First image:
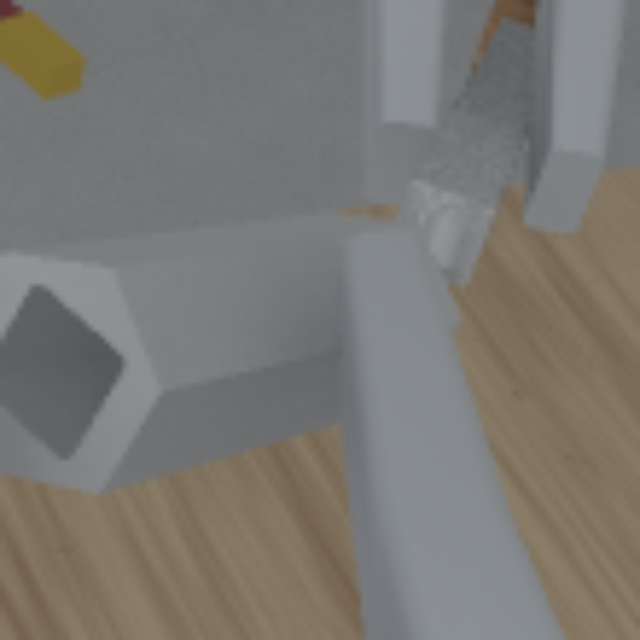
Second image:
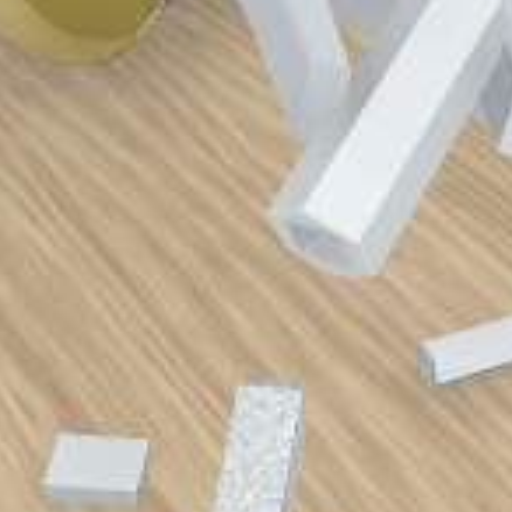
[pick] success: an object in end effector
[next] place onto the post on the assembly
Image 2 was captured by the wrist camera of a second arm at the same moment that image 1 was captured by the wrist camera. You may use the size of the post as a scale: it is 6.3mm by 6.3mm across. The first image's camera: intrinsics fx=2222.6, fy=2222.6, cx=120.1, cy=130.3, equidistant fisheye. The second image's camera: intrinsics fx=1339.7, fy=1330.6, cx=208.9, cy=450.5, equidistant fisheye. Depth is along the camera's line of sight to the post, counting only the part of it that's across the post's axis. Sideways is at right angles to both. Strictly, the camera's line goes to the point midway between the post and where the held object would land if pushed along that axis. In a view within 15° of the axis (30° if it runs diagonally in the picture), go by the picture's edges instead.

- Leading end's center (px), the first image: (370, 306)
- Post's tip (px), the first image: (435, 239)
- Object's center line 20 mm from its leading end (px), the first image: (204, 341)
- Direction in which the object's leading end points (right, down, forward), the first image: [0.56, -0.03, 0.83]
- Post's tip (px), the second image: (275, 388)
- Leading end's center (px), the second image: (320, 245)
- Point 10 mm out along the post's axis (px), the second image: (291, 302)
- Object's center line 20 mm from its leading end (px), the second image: (406, 102)
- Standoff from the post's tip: 17.1 mm
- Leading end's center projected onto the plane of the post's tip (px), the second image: (294, 390)
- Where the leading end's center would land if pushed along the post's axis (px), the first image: (411, 229)

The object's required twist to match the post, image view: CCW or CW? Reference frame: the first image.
CCW

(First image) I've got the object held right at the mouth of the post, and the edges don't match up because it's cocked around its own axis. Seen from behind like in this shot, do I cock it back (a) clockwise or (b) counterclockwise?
b

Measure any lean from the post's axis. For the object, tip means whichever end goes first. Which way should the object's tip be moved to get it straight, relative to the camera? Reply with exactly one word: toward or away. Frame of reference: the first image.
toward

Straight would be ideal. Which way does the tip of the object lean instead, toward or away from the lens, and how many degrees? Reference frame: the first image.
Away from the lens, 3°

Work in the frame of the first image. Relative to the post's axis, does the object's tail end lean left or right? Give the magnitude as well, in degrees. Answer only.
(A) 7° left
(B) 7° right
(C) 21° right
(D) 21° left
D

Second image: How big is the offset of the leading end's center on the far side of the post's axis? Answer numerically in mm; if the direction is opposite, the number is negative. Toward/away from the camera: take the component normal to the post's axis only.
-0.4
